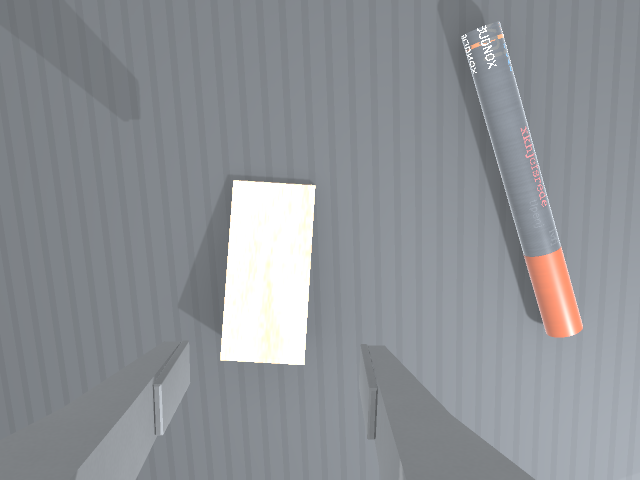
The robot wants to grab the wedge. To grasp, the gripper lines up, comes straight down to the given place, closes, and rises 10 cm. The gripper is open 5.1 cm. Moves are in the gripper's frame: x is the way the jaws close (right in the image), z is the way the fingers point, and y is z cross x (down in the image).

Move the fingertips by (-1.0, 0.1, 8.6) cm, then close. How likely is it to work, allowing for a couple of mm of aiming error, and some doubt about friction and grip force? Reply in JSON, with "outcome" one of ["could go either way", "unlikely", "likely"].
{"outcome": "likely"}

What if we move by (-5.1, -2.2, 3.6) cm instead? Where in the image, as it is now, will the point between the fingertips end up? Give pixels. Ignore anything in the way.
(140, 260)

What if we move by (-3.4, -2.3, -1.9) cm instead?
(137, 308)
